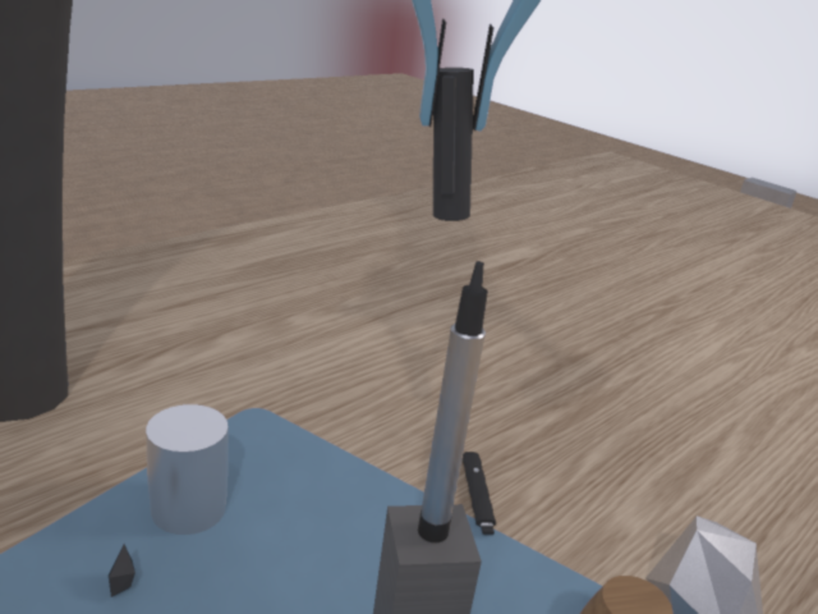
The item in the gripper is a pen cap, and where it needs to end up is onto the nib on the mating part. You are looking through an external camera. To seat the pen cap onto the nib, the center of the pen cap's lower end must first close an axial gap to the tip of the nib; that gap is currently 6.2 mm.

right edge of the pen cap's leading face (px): [470, 216]
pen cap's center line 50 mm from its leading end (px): [453, 71]
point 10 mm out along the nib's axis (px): [484, 234]
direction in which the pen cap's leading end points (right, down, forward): [0.01, 0.92, 0.40]
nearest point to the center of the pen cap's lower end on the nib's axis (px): [482, 245]
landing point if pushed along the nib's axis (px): [449, 232]
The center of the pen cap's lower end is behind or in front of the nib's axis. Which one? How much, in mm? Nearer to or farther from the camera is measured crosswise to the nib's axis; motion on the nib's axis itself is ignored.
behind, 24 mm
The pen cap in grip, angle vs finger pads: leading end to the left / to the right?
right
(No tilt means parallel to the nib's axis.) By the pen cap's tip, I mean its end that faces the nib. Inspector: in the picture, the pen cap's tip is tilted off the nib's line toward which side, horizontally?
Right
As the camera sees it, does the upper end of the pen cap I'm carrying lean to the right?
No
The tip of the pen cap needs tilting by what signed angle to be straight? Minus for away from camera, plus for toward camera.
-1.9°
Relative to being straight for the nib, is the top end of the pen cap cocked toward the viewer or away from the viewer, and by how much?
Away from the viewer, 1.9°
